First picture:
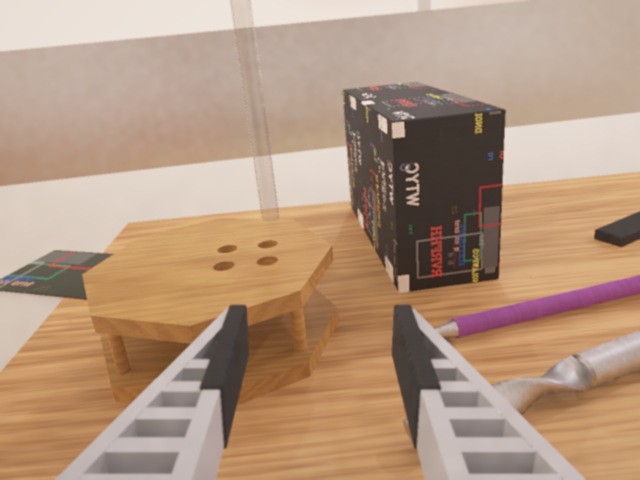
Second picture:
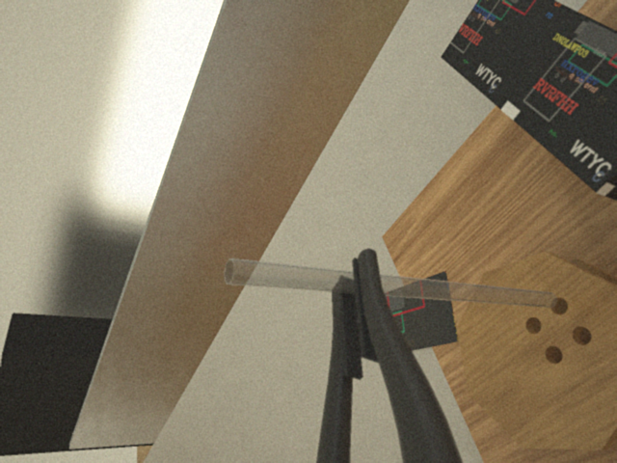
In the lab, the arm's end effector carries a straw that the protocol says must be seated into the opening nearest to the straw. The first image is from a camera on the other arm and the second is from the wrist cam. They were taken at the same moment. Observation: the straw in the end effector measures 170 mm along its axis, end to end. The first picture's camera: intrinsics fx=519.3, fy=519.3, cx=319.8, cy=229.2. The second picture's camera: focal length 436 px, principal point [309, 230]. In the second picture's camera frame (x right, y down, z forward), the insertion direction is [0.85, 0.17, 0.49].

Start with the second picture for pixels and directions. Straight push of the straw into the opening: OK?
Not yet. Tilt the straw's tail end 2° toward the top of the picture, pivoting on its tip. Move the straw 0.24 cm toward the bottom of the picture and 0.15 cm to the far side. Then guide it straight in.
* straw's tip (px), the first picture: [270, 218]
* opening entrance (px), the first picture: [267, 244]
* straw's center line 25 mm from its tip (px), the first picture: [262, 162]
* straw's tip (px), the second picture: [549, 299]
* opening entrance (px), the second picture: [559, 306]
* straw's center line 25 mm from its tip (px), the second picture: [519, 297]
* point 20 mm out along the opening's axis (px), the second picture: [535, 302]
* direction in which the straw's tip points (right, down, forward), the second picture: [0.84, 0.13, 0.52]
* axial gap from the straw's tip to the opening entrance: 1.16 cm
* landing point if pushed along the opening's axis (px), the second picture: [562, 301]
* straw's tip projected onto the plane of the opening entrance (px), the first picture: [274, 242]

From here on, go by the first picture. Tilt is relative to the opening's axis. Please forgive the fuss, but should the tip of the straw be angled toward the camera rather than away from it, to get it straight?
Yes
